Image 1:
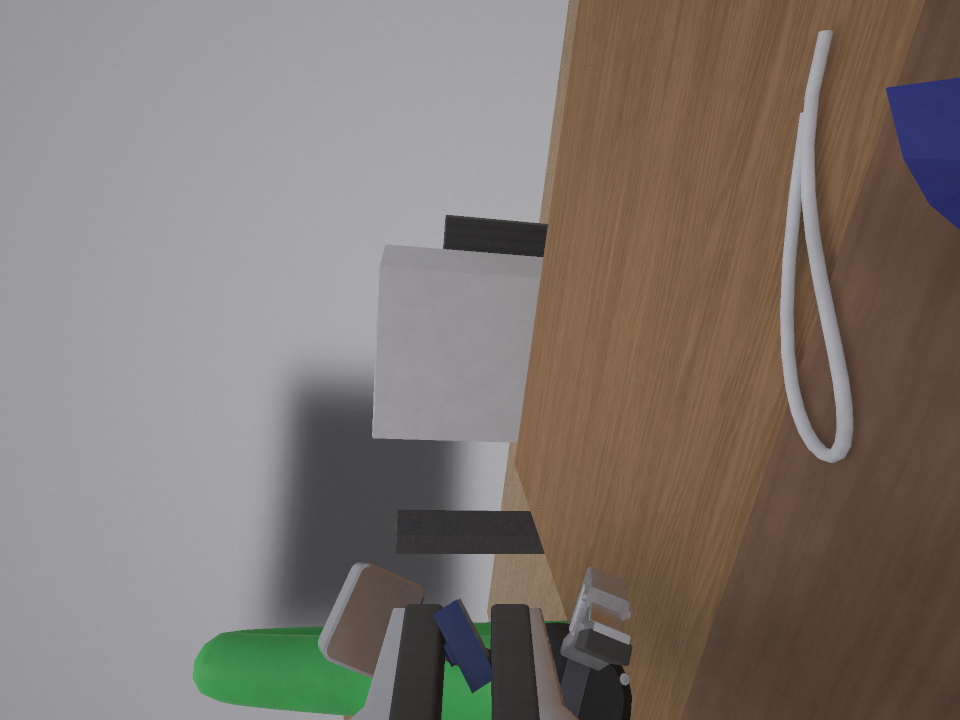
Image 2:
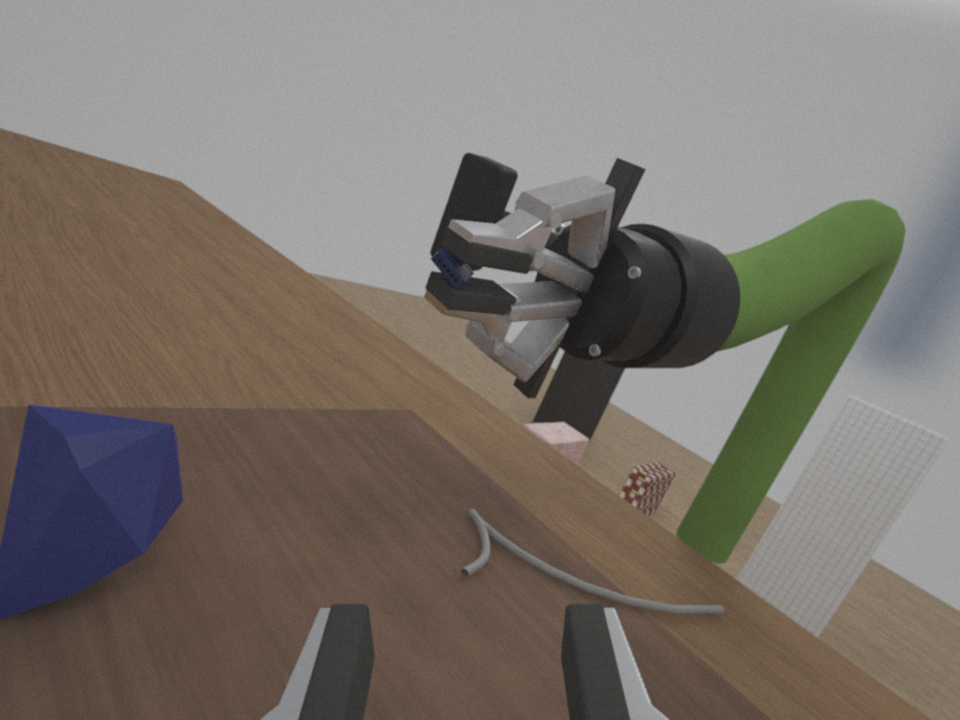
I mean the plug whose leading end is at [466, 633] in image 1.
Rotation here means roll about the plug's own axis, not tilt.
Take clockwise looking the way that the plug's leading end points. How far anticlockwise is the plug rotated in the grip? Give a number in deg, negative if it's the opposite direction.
30
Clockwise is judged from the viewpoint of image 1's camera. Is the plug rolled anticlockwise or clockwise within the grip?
anticlockwise
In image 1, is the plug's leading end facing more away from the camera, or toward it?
away
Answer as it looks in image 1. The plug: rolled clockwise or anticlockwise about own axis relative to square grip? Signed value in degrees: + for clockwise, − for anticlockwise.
-30
